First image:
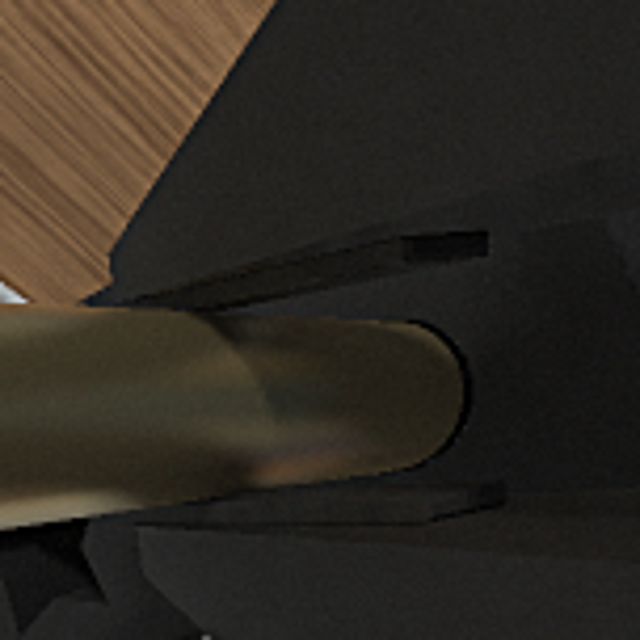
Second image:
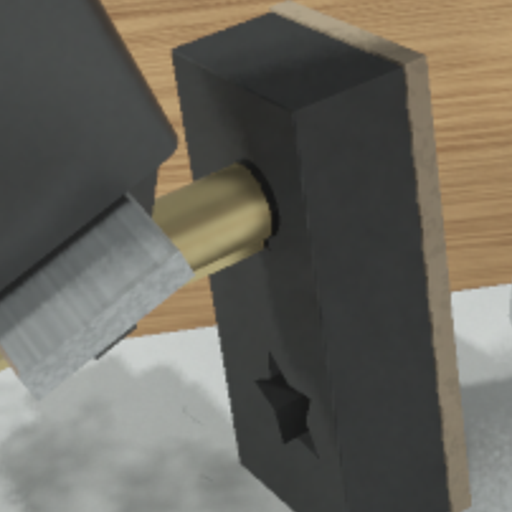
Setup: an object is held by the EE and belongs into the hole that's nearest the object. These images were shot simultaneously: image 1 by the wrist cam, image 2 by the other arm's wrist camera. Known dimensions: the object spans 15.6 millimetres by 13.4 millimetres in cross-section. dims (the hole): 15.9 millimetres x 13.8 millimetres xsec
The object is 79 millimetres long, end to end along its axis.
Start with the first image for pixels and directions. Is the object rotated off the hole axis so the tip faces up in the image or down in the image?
Down
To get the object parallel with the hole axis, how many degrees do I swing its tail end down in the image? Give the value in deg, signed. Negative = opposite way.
3.2
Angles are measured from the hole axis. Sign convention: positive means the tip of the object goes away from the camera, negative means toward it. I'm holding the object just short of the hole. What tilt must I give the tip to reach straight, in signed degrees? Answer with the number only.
3.8
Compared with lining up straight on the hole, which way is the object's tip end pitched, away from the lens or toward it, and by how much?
Toward the lens, 3.8°
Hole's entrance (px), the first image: (392, 395)
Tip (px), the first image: (388, 396)
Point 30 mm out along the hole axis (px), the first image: (261, 421)
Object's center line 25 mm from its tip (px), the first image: (259, 403)
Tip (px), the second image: (251, 200)
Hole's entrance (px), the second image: (255, 198)
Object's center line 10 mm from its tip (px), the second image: (199, 223)
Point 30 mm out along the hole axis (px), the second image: (98, 266)
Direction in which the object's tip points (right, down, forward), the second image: [0.86, -0.34, 0.38]
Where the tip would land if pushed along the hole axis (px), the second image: (255, 198)
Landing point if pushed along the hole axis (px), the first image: (391, 396)
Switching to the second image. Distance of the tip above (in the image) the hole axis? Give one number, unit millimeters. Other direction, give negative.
-0.1
